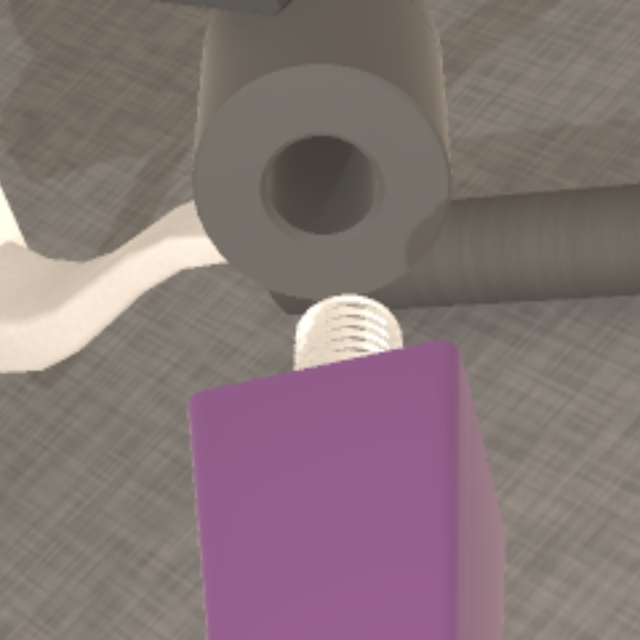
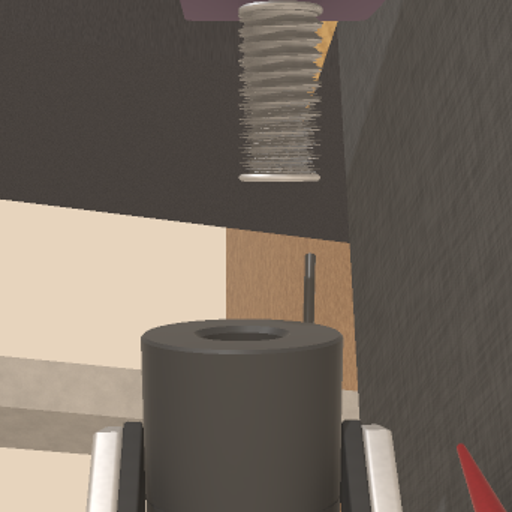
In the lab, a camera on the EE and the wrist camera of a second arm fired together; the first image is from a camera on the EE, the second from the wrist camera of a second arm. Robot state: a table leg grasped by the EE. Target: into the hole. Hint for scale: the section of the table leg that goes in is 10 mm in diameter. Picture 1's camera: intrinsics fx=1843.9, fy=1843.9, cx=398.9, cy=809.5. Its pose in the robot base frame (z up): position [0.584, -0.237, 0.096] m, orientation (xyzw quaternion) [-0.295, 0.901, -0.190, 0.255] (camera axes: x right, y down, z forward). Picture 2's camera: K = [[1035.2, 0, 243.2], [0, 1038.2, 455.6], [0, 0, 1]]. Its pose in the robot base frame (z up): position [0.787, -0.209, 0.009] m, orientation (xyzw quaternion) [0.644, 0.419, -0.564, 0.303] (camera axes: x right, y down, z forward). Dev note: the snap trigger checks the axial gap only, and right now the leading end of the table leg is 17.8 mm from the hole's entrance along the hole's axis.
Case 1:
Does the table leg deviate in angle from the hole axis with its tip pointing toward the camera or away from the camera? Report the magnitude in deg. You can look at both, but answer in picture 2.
0°
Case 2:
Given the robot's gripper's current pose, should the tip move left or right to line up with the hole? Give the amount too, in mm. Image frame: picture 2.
4.5 mm left
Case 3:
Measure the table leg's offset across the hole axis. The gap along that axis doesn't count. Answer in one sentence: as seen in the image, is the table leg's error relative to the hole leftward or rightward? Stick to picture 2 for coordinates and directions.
Its error is rightward.
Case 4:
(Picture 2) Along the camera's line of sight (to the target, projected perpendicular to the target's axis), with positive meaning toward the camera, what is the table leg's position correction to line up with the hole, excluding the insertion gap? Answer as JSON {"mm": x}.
{"mm": 1.4}
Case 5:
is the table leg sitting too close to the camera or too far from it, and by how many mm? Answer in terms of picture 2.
too far from the camera, 1.4 mm
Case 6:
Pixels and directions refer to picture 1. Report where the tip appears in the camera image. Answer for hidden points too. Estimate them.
(348, 338)
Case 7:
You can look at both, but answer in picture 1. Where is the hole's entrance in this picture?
(322, 190)
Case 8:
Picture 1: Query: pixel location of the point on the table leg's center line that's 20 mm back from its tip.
(352, 481)
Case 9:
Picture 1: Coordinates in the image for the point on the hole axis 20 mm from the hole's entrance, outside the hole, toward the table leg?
(322, 313)
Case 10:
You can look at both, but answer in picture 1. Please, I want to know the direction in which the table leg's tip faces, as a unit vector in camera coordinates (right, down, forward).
[-0.03, -0.76, 0.65]
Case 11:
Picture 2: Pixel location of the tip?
(279, 181)
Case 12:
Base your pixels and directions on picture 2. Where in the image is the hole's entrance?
(241, 333)
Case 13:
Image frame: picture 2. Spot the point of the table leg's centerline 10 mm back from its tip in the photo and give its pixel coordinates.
(280, 91)
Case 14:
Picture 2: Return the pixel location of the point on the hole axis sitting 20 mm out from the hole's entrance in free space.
(241, 162)
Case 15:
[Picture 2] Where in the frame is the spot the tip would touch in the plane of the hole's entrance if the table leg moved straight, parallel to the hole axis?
(278, 331)
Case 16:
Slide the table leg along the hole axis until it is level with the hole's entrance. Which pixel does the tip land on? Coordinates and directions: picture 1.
(347, 229)
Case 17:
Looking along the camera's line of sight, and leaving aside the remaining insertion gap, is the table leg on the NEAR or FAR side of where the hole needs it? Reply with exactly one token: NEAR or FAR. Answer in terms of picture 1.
FAR
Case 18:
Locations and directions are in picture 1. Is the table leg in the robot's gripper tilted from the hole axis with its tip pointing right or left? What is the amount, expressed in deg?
0°
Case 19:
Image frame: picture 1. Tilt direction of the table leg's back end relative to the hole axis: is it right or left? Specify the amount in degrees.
0°
